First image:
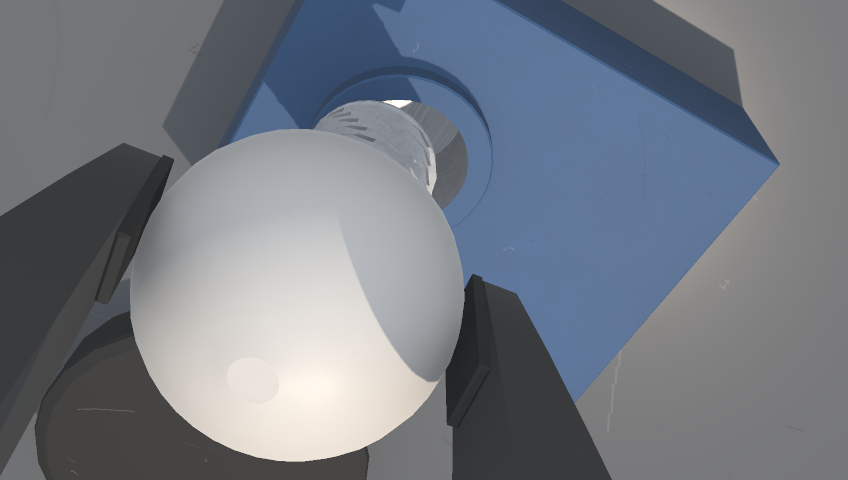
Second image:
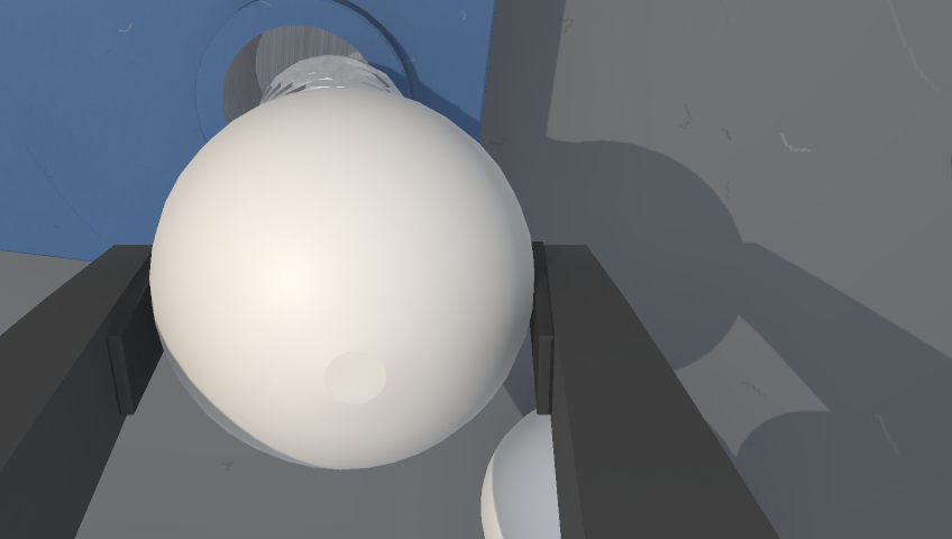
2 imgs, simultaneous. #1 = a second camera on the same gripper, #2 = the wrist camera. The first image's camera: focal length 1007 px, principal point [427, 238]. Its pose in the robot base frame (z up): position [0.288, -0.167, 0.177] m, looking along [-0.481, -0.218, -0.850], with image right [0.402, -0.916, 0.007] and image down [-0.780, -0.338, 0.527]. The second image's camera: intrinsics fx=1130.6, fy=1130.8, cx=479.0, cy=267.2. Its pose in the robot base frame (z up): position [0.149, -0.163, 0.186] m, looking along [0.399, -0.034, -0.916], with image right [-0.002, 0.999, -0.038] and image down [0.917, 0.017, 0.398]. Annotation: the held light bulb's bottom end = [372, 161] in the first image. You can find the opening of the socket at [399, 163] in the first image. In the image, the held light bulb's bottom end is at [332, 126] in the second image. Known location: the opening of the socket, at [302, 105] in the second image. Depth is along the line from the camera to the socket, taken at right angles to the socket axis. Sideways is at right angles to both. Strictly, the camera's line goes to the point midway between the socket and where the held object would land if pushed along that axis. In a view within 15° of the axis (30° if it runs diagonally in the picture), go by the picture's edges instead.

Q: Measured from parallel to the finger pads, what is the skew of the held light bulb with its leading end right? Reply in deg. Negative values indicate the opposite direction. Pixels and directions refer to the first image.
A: 8
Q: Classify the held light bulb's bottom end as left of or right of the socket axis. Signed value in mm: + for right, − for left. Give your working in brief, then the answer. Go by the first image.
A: Leading end at [372, 161], socket at [399, 163]
Gap along the axis ≈ 7.0 mm
Pushed straight in, it lands at [373, 145]
Its miss has a component of 26.8 px left
Scale that way ≈ 5.04 px/mm
Offset = 26.8 / 5.04 = 5.3 mm
So: -5.3
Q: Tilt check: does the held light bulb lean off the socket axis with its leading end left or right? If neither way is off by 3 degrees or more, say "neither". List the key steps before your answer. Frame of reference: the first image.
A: Leading end at [372, 161]
50 mm back along its center line: [309, 277]
If it were straight, that would be at [359, 316]
The difference has a component of 51.5 px left
At about 6.77 px/mm, that's 51.5 / 6.77 = 7.6 mm
Its tail end leans asin(7.6 / 50) = 9° that way, so its leading end points right
So: Right
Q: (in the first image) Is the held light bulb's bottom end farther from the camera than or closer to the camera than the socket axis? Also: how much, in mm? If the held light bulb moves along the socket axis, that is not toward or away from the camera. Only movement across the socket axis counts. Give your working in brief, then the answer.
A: The first image: leading end at [372, 161], socket at [399, 163]
The second image: leading end at [332, 126], socket at [302, 105]
Let g be the gap along the axis, d the offset away from the first image's camera, and s the offset to the right in the first image
s ≈ -5.3 mm
In the first image it looks -0.1 mm out along the axis: 0.46 g + 0.89 d + 0.03 s = -0.1
In the second image it looks 0.1 mm out along the axis: 0.32 g - 0.54 d + 0.78 s = 0.1
Solving: g = 7.1 mm, d = -3.6 mm
So: Closer, 3.6 mm
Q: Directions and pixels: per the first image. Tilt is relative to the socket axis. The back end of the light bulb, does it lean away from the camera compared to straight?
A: No
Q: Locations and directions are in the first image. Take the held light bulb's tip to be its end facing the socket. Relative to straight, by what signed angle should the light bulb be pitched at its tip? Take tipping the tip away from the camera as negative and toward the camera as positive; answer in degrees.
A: +7°
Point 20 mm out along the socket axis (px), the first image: [397, 214]
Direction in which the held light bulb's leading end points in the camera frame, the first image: [0.14, -0.41, 0.90]
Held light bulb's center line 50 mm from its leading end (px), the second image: [344, 259]
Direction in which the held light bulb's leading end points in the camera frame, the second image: [-0.15, -0.45, 0.88]
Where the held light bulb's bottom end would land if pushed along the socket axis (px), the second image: [338, 115]
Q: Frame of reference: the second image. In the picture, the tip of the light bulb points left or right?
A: left
